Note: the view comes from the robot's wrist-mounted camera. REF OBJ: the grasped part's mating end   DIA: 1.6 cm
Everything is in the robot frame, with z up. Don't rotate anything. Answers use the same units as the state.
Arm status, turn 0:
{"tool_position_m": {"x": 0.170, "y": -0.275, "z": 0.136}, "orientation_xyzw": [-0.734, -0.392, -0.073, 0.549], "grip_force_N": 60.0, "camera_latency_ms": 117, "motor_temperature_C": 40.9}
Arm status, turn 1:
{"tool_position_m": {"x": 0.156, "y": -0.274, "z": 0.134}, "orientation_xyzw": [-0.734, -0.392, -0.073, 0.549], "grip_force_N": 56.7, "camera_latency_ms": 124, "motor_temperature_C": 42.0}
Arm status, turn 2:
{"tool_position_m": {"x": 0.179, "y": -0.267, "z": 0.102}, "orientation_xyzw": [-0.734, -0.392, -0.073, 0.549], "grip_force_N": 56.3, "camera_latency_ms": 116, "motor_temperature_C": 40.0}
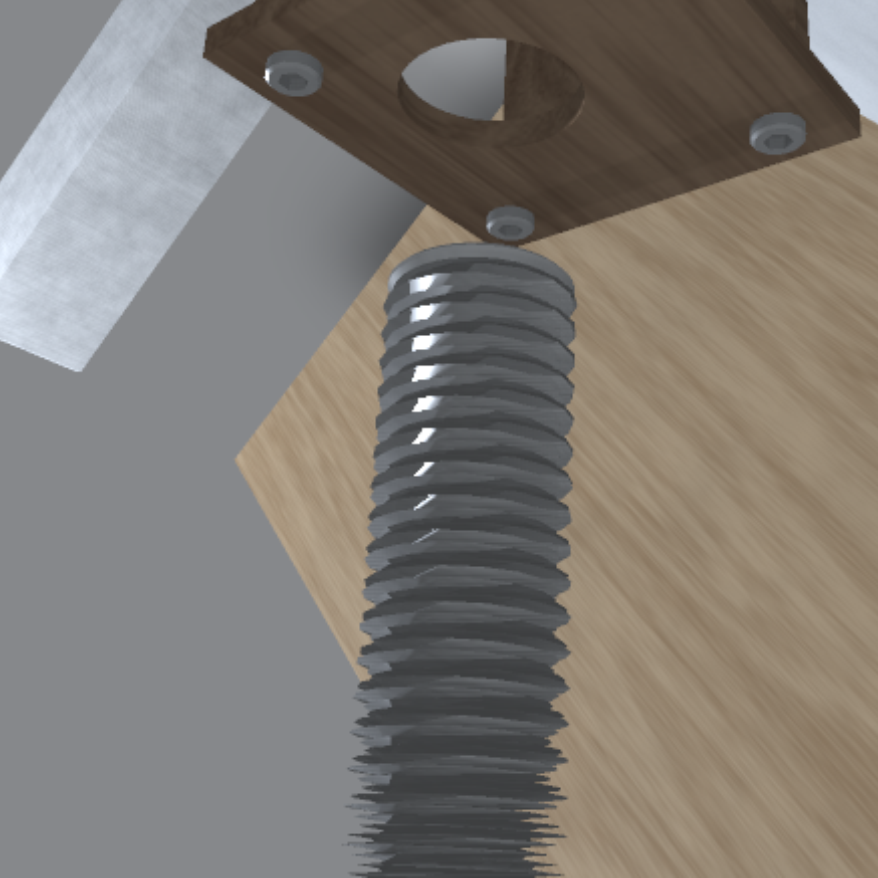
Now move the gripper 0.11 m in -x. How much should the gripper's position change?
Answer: {"x": -0.110, "y": 0.000, "z": 0.000}
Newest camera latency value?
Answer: 116 ms
